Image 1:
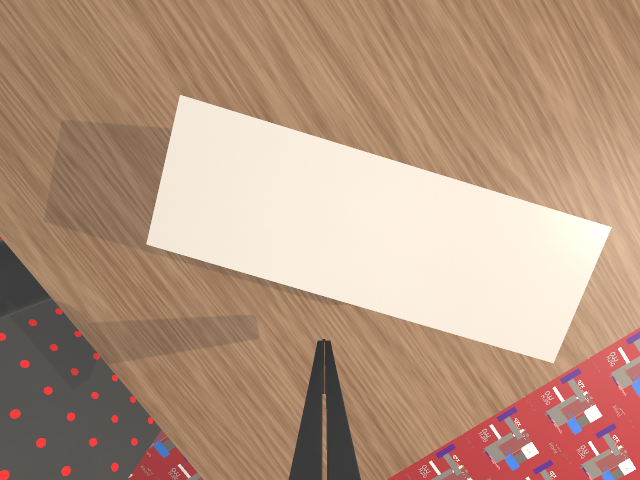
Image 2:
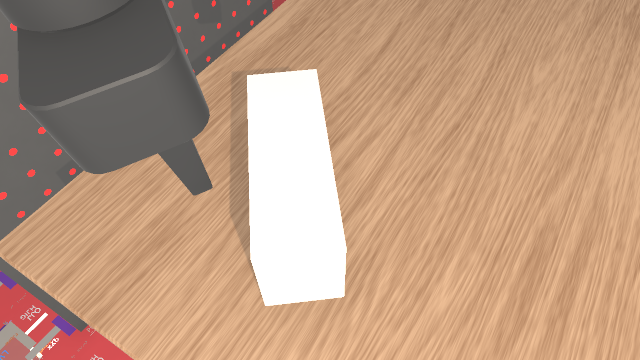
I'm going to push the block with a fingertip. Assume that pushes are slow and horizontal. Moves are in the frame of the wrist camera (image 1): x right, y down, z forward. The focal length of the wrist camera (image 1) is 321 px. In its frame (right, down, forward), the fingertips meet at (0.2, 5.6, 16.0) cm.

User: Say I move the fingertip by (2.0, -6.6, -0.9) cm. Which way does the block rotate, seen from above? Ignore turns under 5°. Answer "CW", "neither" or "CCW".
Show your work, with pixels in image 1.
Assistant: The push goes from (324, 351) to (367, 218).
In image 1, it goes mostly up.
The center of mass is at (364, 226).
The push's line passes through the center of mass.
Pushing up, through the center of mass, slides it with almost no turn.
Answer: neither

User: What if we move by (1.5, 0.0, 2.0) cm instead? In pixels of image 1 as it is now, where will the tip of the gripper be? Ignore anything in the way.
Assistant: (350, 339)
